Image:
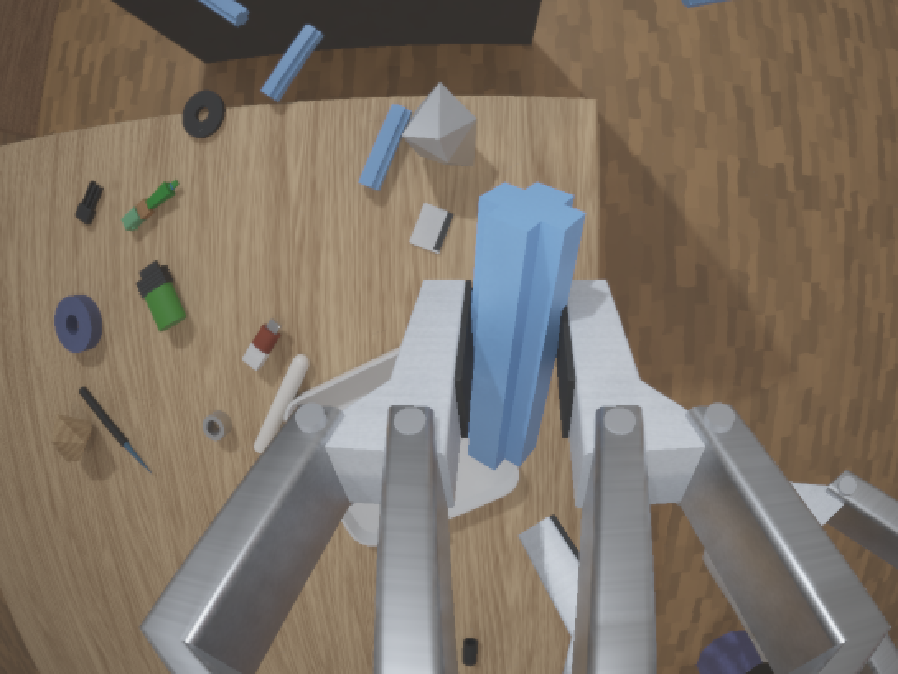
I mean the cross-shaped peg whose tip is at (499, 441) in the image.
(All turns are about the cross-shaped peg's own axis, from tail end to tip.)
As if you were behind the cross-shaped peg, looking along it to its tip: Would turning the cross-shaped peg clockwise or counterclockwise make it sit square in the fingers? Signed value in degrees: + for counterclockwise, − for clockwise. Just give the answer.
31.9
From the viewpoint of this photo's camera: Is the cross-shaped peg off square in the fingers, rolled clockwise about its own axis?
Yes
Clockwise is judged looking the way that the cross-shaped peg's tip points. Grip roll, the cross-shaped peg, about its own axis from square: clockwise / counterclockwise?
Clockwise
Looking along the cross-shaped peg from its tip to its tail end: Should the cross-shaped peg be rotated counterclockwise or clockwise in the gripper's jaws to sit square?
Clockwise
